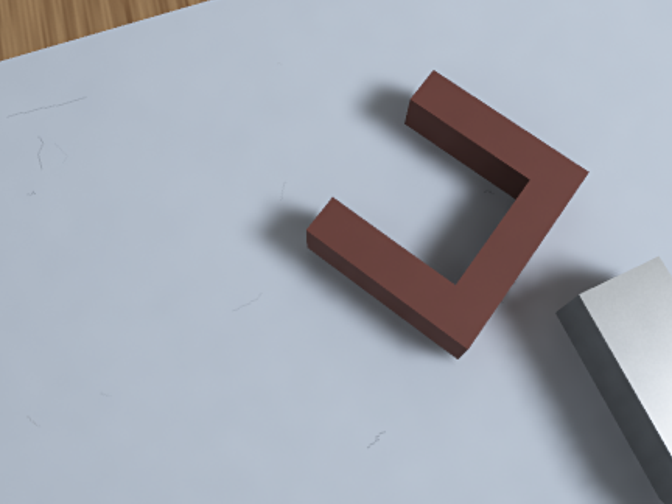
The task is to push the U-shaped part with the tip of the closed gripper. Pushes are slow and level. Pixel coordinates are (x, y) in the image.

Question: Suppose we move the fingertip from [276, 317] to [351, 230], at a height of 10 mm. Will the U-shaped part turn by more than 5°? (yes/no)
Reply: yes
